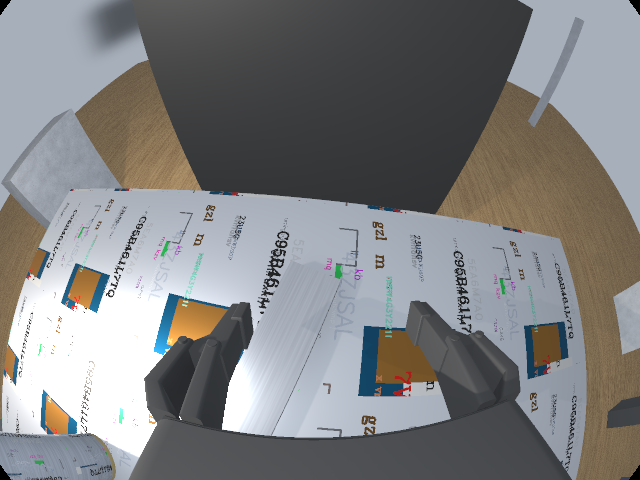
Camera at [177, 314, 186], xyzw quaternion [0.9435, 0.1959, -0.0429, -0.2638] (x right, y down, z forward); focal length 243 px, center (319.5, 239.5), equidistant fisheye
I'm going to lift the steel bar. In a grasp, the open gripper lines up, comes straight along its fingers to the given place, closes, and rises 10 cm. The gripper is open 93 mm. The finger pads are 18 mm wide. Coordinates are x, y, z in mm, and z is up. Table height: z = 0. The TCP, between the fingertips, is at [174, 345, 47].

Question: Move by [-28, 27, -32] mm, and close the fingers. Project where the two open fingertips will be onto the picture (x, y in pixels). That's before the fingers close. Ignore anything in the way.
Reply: [247, 280] and [369, 281]

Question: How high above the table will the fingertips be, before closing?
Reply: 15 mm

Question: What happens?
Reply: It slips out of the fingers as they lift.
